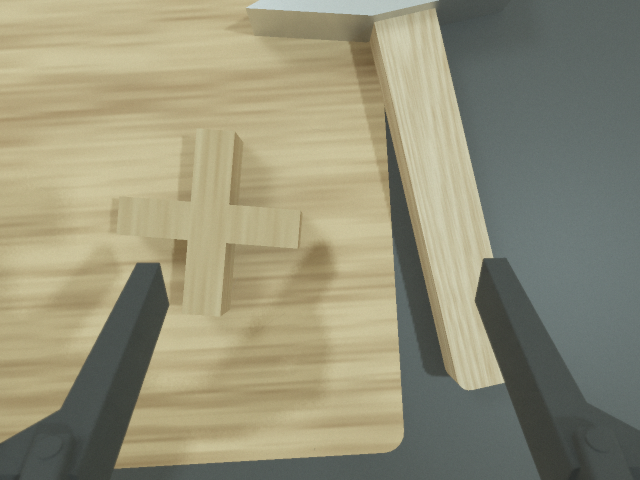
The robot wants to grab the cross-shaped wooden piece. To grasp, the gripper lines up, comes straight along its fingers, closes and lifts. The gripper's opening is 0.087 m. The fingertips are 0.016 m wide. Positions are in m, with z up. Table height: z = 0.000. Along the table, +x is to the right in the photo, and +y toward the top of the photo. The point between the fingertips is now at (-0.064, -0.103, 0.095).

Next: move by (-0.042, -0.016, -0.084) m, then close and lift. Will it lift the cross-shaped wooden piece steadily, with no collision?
Yes.

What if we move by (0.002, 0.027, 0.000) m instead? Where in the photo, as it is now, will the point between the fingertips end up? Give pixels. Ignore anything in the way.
(328, 186)

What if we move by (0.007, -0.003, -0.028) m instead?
(342, 286)
